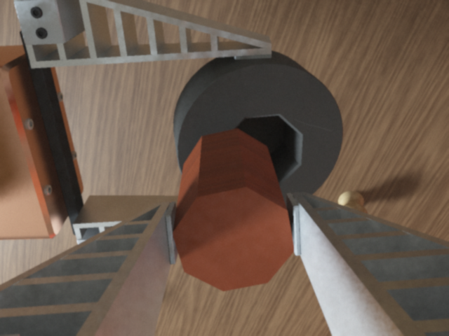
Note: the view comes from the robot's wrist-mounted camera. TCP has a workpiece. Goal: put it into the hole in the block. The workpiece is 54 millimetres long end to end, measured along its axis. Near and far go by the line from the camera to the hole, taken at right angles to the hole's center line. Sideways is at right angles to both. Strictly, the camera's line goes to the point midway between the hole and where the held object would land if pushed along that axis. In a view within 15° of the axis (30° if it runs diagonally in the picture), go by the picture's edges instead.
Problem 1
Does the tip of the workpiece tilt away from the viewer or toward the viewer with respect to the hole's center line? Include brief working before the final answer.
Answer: If it were straight, the workpiece would be seen about 30° from end-on
It's seen about 24° from end-on
Its back end leans 30 - 24 = 6° toward the viewer, so its tip points away from the viewer
Answer: Away
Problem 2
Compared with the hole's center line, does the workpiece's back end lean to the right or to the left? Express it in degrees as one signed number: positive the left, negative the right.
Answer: 6
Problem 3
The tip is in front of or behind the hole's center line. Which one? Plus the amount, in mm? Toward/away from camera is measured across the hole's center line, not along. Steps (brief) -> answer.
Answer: Tip at (228, 170), hole at (262, 154)
Gap along the axis ≈ 14.4 mm
Pushed straight in, it lands at (223, 156)
Its miss has a component of 14.3 px toward the viewer
Scale that way ≈ 1.92 px/mm
Offset = 14.3 / 1.92 = 7.4 mm
Answer: In front, 7.4 mm
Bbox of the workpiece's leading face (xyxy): [185, 129, 272, 208]
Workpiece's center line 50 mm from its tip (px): (233, 235)
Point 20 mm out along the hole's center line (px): (273, 174)
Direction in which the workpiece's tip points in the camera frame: [-0.02, -0.40, 0.92]
